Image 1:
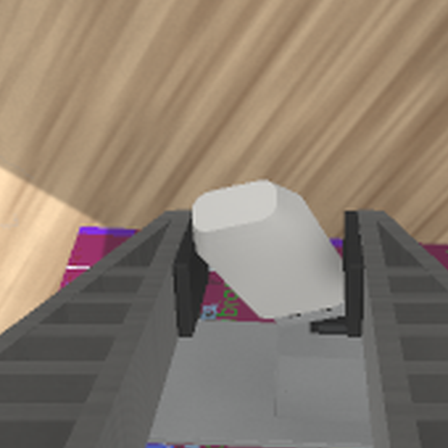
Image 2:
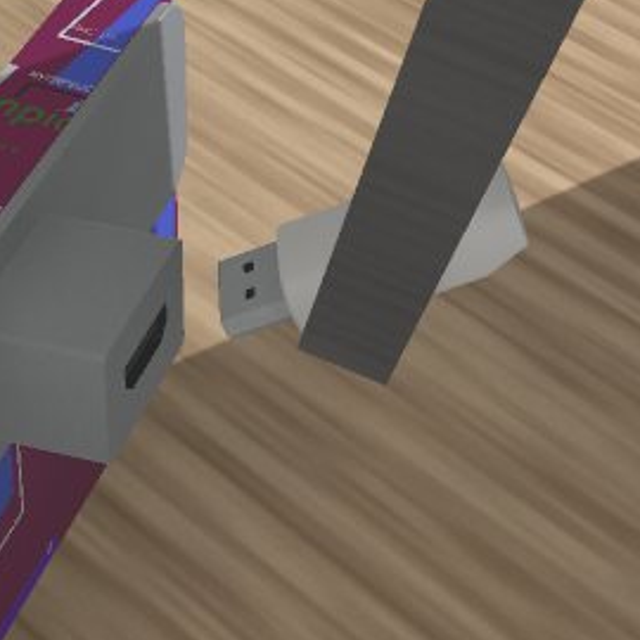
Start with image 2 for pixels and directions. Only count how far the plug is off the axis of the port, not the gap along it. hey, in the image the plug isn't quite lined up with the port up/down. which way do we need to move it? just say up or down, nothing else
down
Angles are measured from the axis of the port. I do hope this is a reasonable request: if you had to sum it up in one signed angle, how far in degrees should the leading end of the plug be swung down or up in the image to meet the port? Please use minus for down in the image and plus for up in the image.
+30°
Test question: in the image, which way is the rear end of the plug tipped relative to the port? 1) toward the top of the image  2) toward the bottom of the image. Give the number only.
1
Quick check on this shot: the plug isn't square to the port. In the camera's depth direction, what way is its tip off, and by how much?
Toward the camera, 3°
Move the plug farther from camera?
No
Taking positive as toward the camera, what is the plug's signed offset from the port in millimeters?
-2.1 mm
